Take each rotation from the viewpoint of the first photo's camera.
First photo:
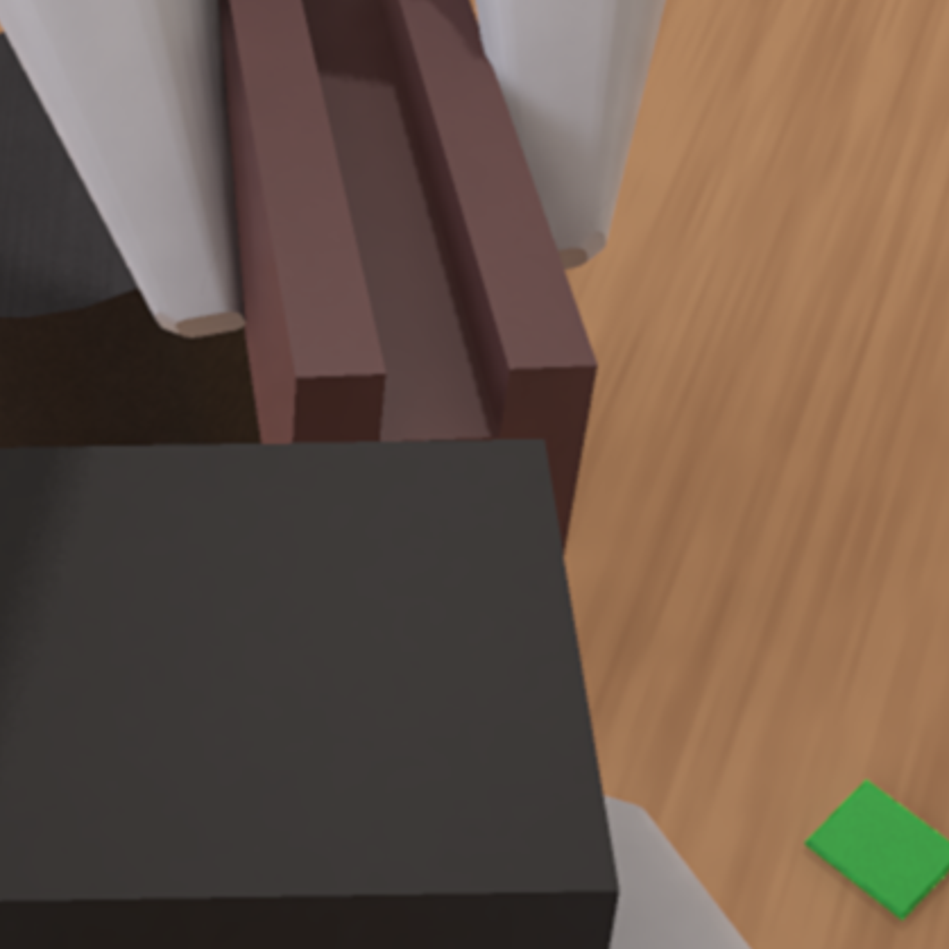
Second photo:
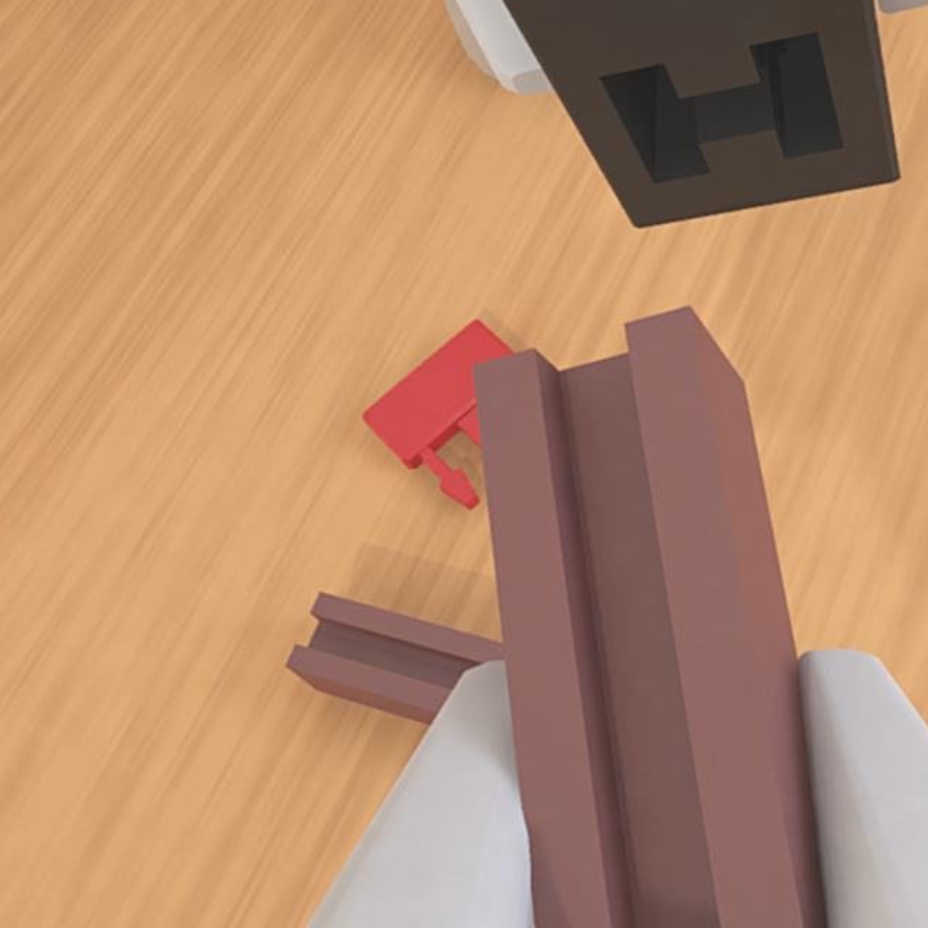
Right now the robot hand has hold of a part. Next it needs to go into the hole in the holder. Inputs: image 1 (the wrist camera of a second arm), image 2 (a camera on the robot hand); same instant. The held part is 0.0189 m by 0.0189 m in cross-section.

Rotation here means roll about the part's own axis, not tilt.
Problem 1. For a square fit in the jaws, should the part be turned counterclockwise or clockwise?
counterclockwise

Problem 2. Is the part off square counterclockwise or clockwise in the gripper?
clockwise

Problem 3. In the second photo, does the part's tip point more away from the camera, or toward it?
away
